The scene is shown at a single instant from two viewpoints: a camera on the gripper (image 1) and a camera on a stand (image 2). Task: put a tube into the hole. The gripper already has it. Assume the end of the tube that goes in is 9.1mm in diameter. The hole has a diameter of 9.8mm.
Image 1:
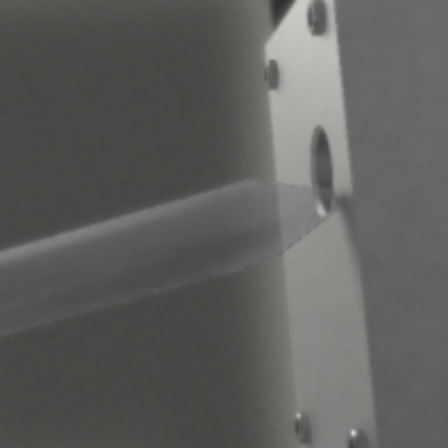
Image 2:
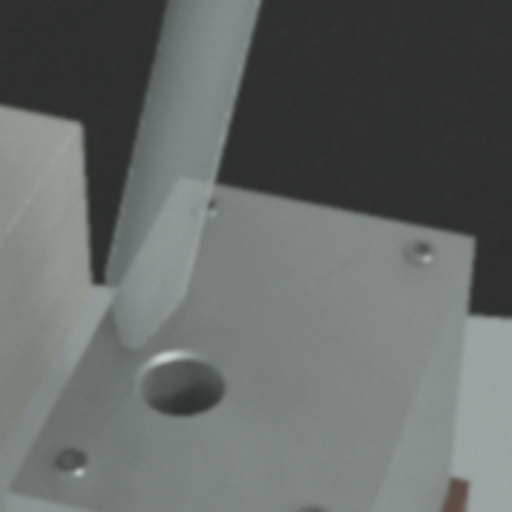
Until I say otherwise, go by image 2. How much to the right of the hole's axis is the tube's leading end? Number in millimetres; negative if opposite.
-5.7
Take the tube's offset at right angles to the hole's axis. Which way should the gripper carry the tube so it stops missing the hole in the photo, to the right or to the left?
It should carry it to the right.
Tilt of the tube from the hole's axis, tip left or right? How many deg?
13 degrees left
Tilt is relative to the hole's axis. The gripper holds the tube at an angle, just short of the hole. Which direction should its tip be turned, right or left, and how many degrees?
Right, 13 degrees
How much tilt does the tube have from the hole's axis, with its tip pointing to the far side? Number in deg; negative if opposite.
-8
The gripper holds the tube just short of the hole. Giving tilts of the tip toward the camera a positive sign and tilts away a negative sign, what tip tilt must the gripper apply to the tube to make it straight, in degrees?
-8°
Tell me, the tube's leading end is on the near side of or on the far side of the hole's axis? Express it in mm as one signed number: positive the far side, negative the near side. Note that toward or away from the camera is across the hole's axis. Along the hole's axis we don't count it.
6.5
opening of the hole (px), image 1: [321, 171]
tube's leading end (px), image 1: [336, 198]
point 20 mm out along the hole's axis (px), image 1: [147, 180]
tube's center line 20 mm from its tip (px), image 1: [158, 249]
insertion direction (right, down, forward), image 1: [1.00, -0.05, -0.03]
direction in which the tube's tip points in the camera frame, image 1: [0.95, -0.29, -0.15]
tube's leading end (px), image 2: [131, 343]
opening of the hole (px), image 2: [182, 383]
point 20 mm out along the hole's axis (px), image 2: [179, 247]
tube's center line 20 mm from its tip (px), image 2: [167, 195]
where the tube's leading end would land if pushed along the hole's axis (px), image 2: [131, 346]
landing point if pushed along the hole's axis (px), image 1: [340, 198]
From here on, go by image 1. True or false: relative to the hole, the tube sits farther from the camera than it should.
False
